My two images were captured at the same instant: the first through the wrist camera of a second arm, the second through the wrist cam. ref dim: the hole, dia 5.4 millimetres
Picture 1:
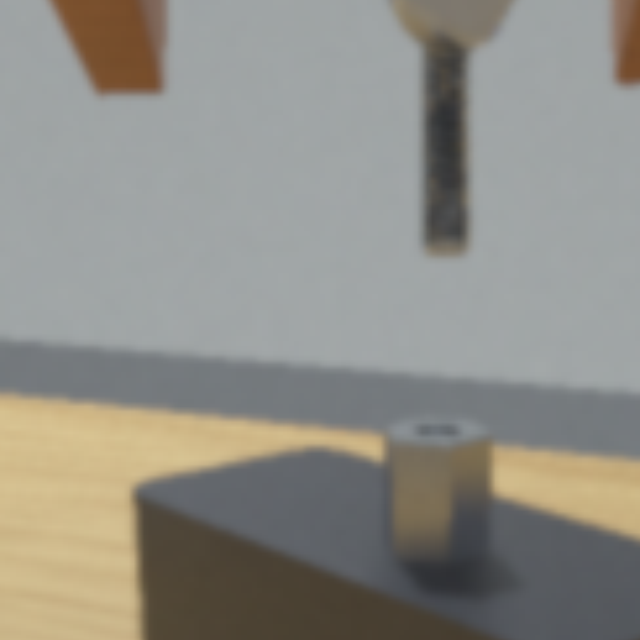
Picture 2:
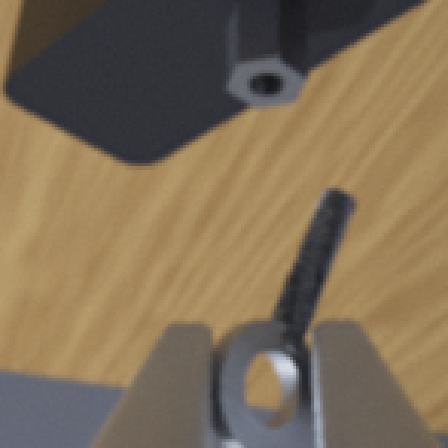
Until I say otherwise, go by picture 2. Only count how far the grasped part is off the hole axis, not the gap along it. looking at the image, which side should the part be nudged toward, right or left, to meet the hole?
left

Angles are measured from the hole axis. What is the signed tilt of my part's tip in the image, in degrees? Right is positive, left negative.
22°

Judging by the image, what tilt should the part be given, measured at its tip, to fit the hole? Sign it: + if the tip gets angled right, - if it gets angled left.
-22°

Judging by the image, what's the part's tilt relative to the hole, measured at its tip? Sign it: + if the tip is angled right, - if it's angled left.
22°
